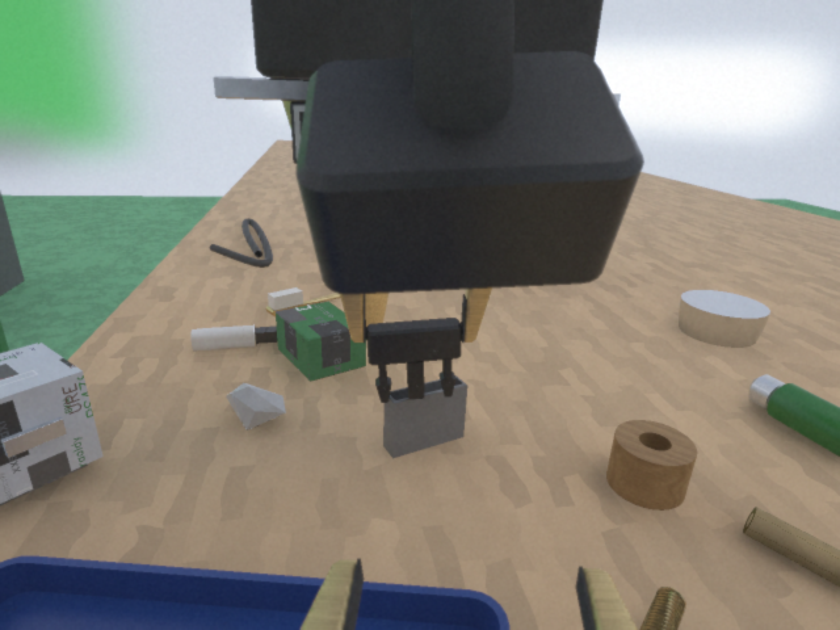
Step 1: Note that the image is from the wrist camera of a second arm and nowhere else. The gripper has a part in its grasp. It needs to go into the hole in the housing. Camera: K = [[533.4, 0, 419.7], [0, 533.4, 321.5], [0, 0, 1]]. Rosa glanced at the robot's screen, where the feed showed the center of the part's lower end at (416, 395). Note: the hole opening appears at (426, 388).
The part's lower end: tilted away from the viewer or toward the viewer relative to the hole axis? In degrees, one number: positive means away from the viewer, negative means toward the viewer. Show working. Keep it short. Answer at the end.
Lower end at (416, 395)
30 mm back along its center line: (413, 327)
If it were straight, that would be at (418, 325)
The difference has a component of 2.0 px toward the viewer
At about 1.07 px/mm, that's 2.0 / 1.07 = 1.9 mm
Its back end leans asin(1.9 / 30) = 4° that way, so its lower end points away from the viewer
Answer: 4
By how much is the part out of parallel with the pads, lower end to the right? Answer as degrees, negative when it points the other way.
4
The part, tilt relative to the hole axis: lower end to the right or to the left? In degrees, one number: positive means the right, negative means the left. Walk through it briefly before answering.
Lower end at (416, 395)
30 mm back along its center line: (413, 327)
If it were straight, that would be at (418, 325)
The difference has a component of 4.9 px to the left
At about 2.7 px/mm, that's 4.9 / 2.7 = 1.8 mm
Its back end leans asin(1.8 / 30) = 3° that way, so its lower end points to the right
Answer: 3
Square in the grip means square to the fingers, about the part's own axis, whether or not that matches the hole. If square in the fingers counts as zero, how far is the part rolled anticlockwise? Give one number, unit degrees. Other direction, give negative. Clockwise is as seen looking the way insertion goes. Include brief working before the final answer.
Across its lower end, its midline runs from (380, 398) to (451, 392)
Square in the fingers, that would run from (380, 398) to (451, 393)
So it's rolled about 2° anticlockwise
Answer: 2
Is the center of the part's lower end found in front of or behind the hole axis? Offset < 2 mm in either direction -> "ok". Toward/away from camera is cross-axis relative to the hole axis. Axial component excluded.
in front
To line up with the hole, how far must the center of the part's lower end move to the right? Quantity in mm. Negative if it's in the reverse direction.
4.1
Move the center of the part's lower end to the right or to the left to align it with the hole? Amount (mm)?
right, 4.1 mm
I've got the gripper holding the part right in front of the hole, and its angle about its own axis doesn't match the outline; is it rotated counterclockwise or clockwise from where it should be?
It's rotated 22° clockwise from where it should be.
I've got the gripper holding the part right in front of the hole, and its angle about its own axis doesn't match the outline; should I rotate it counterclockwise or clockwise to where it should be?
Rotate it 22° counterclockwise.
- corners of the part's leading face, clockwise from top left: (380, 394), (450, 388), (452, 396), (380, 403)
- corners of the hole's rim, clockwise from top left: (388, 392), (455, 376), (463, 383), (395, 400)
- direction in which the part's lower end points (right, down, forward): [0.03, 0.90, 0.45]
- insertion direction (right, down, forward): [-0.03, 0.92, 0.39]
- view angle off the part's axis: 56°
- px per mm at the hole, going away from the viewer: 1.2
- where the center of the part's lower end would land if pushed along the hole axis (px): (416, 399)
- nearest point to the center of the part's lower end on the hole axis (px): (426, 384)
